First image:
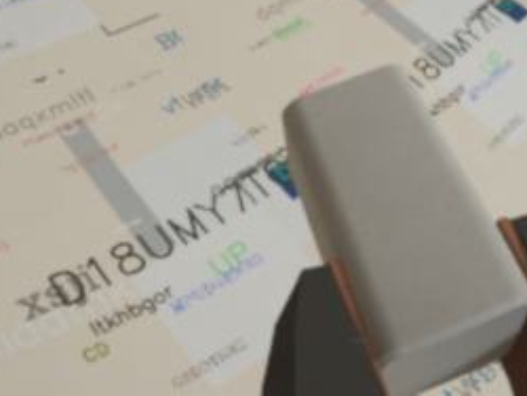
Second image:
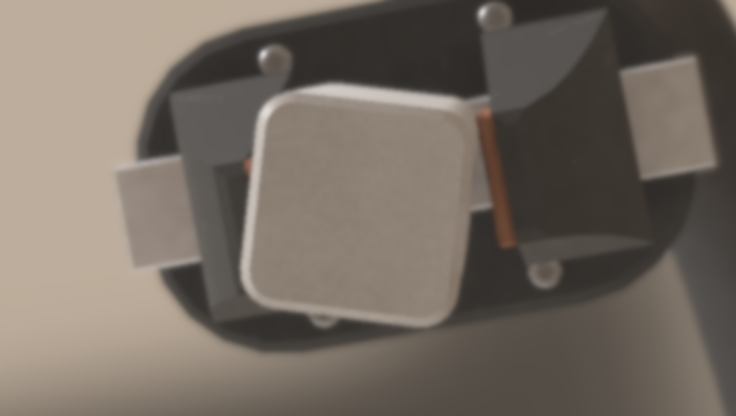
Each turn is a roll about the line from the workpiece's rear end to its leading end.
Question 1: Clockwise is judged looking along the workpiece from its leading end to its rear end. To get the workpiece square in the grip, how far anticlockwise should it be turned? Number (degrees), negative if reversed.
18

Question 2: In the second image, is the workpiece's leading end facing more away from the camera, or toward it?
Toward

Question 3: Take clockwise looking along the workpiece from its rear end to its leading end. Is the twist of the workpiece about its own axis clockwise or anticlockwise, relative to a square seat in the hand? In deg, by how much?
Anticlockwise, 18°

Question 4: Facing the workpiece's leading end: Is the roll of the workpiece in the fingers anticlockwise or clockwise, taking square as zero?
Clockwise
